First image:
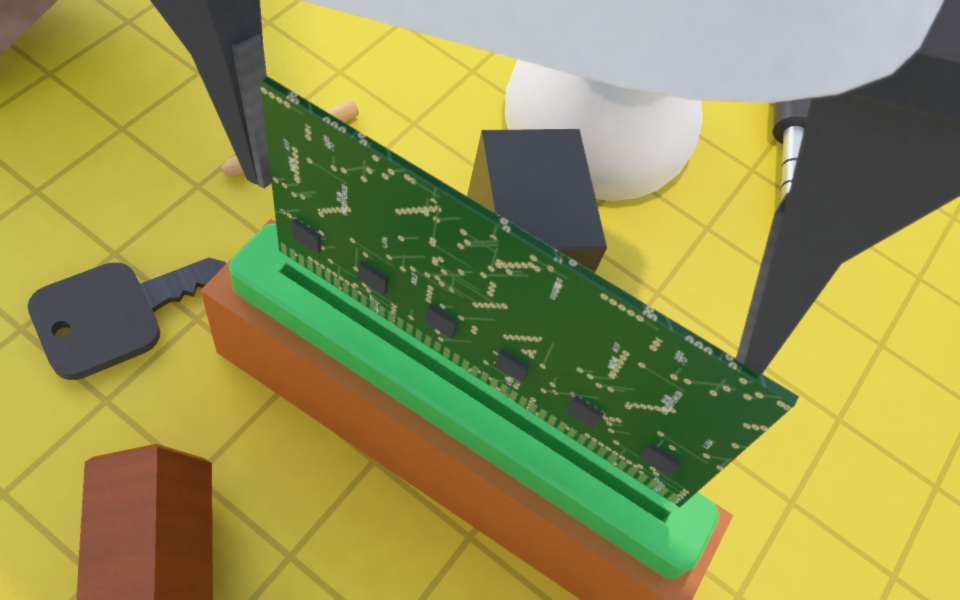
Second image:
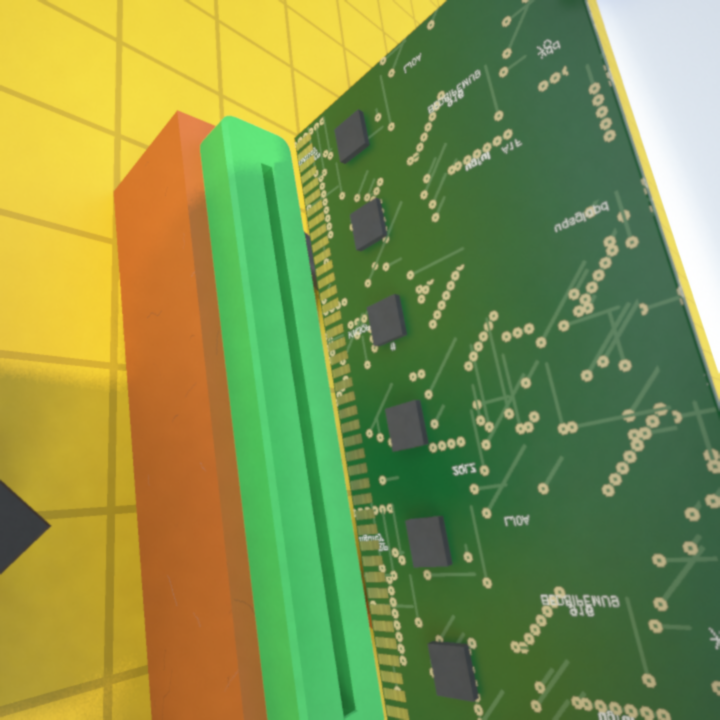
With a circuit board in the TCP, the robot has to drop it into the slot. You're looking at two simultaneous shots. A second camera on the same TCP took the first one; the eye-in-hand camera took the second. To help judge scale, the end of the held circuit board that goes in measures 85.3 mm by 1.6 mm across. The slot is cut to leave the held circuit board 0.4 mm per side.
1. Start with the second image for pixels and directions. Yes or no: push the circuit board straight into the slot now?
Yes. It's lined up and straight, so slide it straight in.
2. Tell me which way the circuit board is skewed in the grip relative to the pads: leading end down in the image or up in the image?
Down
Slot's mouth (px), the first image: (467,387)
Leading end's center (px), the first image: (472,370)
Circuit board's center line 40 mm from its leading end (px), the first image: (508,251)
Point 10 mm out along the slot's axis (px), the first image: (475,364)
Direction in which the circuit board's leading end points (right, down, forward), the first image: [-0.13, 0.49, 0.86]
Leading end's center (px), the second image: (337,392)
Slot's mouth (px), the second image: (303,405)
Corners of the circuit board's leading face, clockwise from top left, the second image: (294,149), (302,152), (391,698), (383,703)
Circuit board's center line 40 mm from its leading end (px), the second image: (614,293)
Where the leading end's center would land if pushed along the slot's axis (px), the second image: (304,405)
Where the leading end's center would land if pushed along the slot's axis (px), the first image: (467,388)
